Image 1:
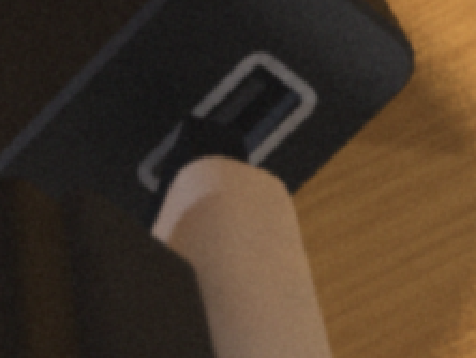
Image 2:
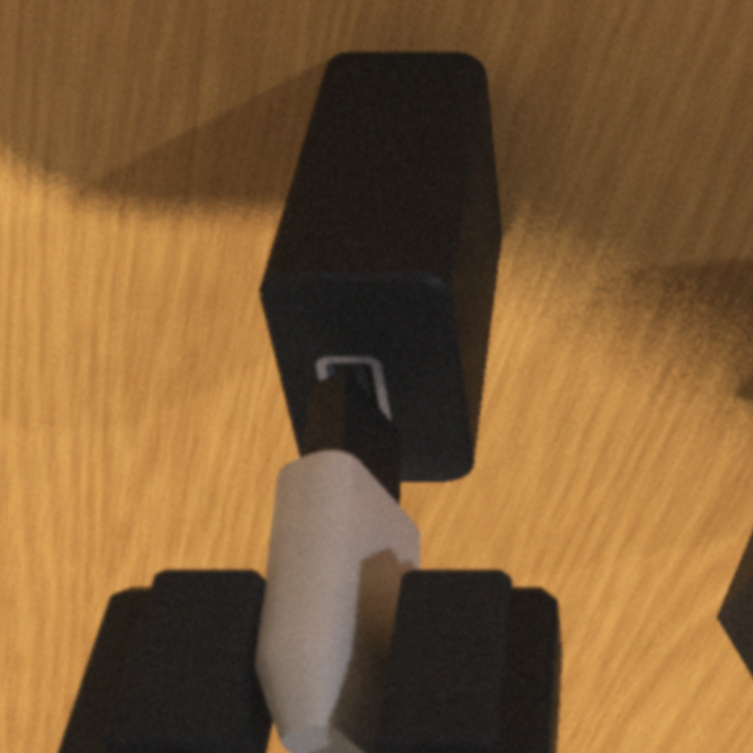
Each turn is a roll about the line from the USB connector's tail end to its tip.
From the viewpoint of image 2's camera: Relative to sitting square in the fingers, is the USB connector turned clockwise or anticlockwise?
Anticlockwise
